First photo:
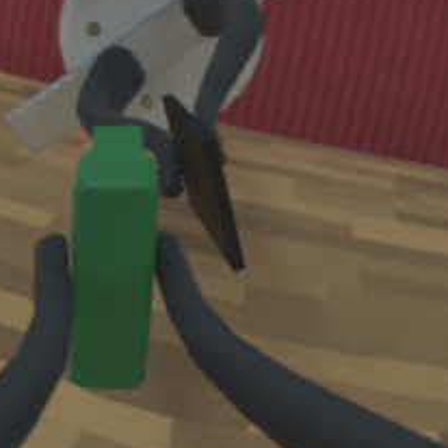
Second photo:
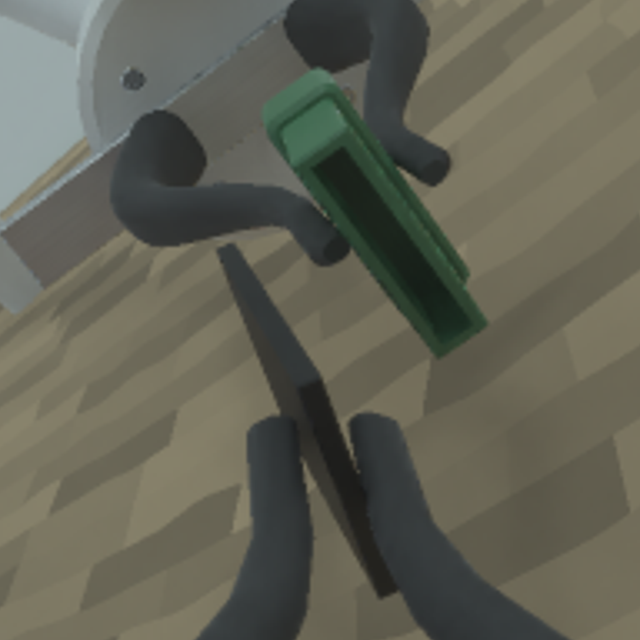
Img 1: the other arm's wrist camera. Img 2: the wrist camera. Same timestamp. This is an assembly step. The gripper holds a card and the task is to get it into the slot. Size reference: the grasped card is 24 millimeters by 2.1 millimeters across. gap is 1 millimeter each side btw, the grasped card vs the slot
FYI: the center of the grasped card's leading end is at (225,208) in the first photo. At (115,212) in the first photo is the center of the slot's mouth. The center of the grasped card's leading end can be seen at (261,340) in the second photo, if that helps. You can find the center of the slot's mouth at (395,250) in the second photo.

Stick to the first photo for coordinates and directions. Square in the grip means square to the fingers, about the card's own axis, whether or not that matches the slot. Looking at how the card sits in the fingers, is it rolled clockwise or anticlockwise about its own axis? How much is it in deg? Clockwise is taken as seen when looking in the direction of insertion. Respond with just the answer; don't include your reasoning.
Anticlockwise, 20 deg
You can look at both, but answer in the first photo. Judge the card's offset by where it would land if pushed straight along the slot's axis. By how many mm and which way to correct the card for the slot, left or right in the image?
17 mm left
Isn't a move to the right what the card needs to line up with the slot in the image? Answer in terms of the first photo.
No
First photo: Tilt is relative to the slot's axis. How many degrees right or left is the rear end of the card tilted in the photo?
9° left.
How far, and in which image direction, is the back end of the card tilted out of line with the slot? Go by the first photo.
9° to the left
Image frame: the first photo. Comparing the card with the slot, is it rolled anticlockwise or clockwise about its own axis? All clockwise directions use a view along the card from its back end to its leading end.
Clockwise
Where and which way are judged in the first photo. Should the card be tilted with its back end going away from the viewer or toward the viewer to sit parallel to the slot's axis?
Toward
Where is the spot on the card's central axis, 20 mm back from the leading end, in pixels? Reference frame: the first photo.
(195,168)
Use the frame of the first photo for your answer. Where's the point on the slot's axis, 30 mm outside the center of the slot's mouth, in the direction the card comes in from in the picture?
(117,144)
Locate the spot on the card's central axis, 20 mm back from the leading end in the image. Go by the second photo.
(312,428)
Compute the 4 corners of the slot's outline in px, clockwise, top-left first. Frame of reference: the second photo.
(310,168), (343,145), (473,324), (443,346)
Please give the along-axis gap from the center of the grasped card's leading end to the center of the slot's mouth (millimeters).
1 mm
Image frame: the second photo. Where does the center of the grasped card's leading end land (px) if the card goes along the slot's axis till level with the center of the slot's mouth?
(261,337)
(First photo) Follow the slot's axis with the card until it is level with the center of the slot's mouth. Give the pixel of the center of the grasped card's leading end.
(226,210)
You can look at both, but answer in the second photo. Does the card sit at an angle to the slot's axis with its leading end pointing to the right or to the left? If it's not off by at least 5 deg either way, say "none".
Left
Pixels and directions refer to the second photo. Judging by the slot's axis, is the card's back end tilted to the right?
Yes
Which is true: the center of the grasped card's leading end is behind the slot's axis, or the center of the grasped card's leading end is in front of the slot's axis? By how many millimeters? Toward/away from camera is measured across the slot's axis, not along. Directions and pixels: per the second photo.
Behind, 5 mm
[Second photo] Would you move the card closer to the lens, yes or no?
Yes
